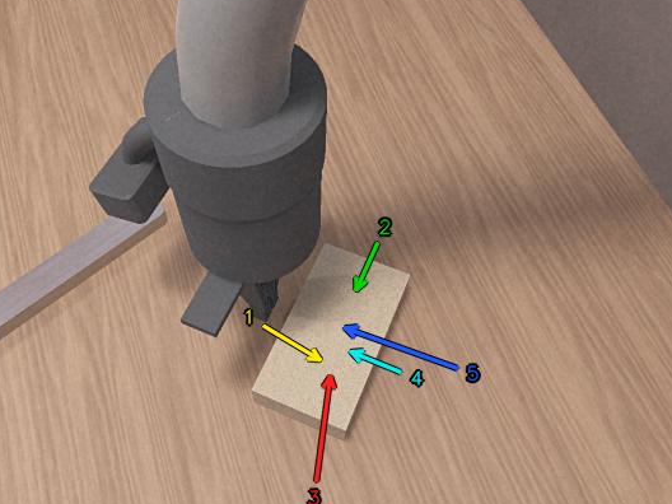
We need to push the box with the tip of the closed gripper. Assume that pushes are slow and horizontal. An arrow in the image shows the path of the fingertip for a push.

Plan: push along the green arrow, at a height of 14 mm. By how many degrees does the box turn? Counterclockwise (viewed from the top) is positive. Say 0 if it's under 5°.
0

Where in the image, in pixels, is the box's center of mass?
(333, 337)

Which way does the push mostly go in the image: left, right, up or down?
down
